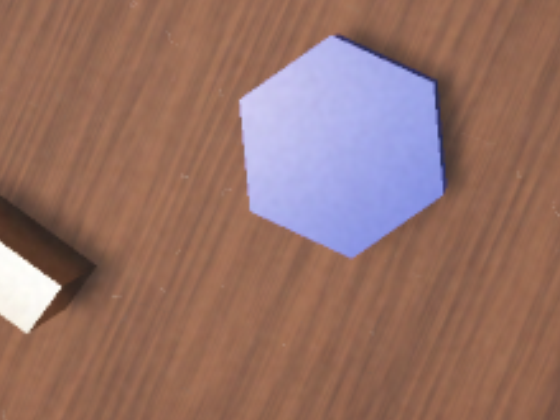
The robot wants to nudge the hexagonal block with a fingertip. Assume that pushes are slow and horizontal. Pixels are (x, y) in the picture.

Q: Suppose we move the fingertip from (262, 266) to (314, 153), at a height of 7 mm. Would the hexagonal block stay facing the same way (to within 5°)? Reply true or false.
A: false
